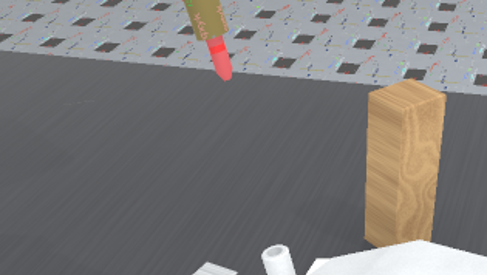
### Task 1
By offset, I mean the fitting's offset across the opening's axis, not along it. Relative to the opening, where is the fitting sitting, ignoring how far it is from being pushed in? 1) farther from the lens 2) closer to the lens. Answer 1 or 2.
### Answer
1

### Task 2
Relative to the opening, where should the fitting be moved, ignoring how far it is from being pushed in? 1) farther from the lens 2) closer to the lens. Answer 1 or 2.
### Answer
2

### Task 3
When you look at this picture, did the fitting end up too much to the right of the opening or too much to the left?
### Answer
right
